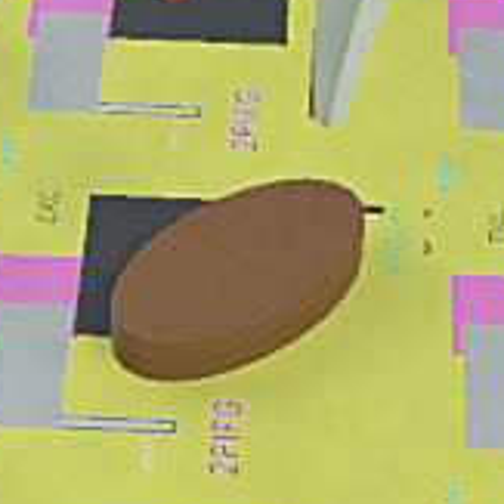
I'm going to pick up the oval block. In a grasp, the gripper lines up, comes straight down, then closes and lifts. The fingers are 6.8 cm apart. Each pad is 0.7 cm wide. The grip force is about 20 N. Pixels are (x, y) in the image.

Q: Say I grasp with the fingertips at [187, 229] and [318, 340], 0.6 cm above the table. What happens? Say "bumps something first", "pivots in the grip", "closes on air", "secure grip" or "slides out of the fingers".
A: secure grip
